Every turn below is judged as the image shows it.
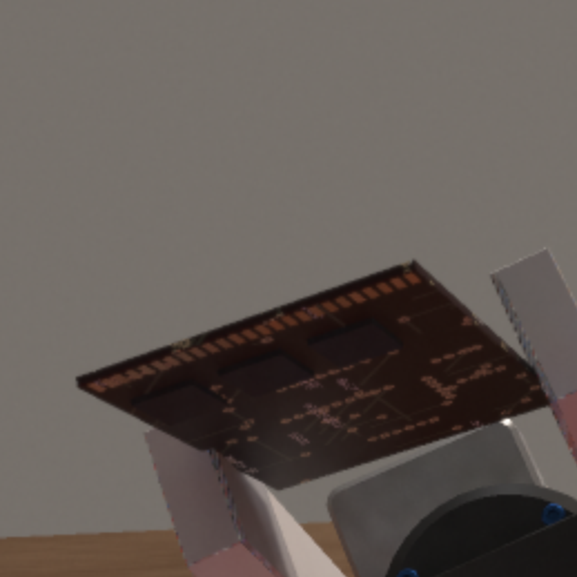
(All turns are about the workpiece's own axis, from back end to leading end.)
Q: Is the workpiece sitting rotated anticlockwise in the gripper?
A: no

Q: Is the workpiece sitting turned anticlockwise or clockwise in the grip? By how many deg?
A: clockwise, 10°
